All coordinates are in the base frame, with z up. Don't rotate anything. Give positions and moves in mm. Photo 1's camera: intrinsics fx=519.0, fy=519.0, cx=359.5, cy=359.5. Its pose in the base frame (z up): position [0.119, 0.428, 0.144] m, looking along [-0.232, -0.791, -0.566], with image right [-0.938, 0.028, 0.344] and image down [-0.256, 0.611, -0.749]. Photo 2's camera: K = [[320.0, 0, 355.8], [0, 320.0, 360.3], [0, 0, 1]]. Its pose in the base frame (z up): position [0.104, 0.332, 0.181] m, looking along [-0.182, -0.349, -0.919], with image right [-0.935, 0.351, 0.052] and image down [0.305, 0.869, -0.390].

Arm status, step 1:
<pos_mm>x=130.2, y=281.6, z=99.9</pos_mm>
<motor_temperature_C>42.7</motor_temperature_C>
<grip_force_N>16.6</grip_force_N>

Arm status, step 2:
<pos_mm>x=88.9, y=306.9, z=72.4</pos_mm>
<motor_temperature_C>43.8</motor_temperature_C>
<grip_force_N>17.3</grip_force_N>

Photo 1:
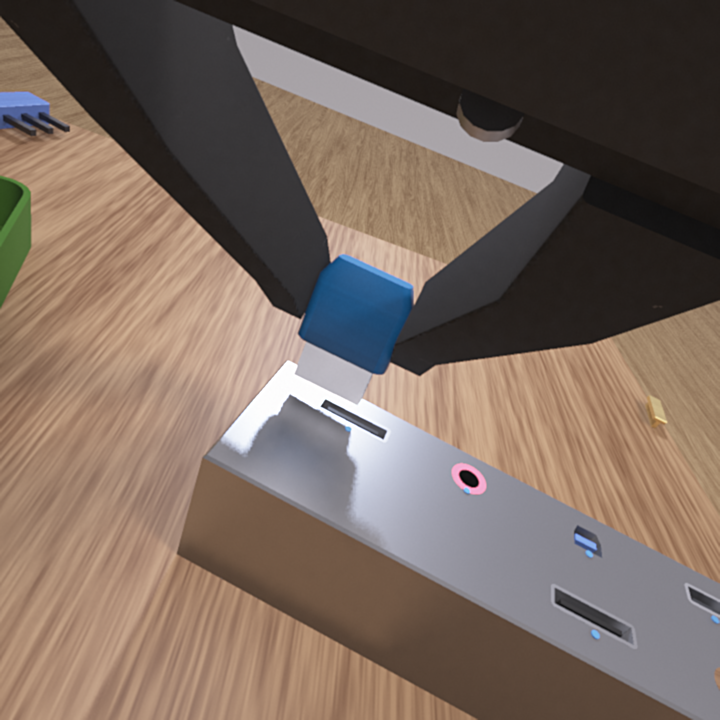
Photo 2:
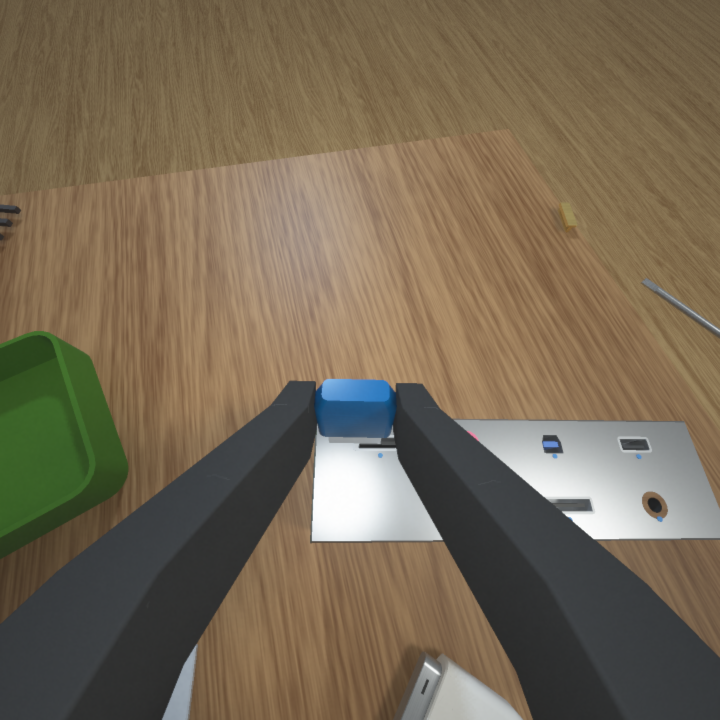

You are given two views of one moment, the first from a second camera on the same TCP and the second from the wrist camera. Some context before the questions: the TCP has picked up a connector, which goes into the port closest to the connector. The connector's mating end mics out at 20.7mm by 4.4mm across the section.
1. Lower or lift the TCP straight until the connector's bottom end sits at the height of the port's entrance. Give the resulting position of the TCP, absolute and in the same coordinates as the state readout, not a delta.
x=88.9, y=306.9, z=67.4
